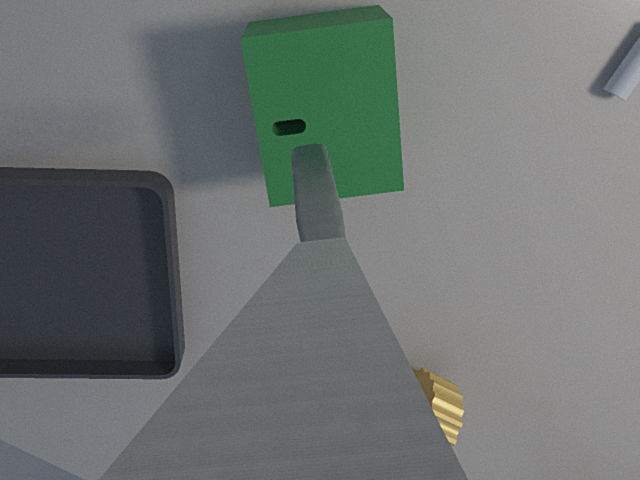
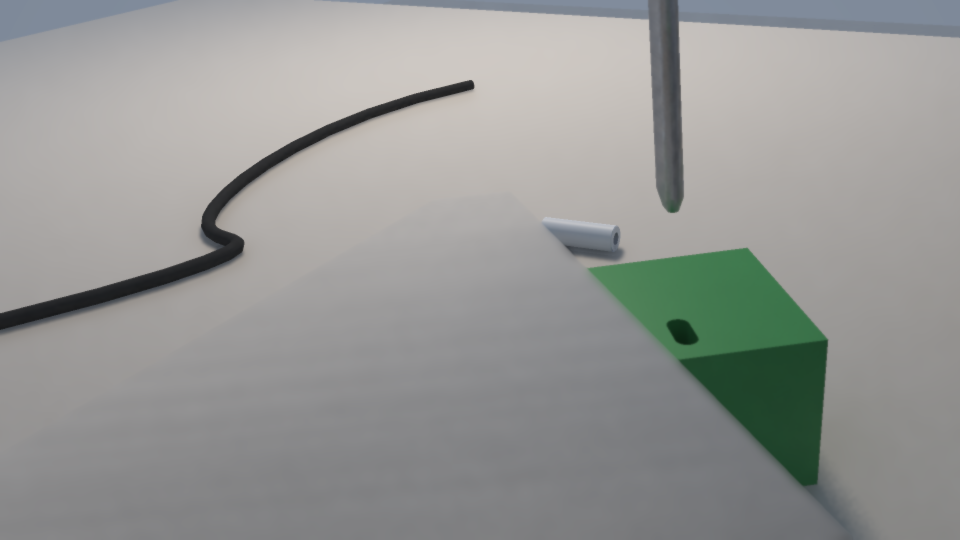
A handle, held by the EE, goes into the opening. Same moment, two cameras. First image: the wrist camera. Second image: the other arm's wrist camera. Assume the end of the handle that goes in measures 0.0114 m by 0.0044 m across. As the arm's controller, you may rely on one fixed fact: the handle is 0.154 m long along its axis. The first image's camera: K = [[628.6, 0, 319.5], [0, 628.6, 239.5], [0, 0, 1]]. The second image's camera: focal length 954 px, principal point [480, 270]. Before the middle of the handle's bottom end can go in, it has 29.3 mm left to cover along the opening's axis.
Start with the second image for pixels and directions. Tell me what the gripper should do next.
Move the handle 2.6 mm to the right and 6.3 mm nearer to the camera. Then guide it straight in.
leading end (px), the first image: [308, 148]
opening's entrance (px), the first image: [288, 127]
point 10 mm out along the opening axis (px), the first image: [288, 135]
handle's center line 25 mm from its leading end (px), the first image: [312, 173]
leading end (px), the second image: [670, 207]
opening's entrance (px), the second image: [682, 331]
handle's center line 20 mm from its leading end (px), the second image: [667, 123]
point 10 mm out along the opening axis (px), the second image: [682, 294]
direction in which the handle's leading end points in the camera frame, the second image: [0.12, 0.91, 0.40]
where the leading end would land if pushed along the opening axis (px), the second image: [671, 318]
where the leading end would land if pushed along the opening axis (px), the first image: [307, 123]
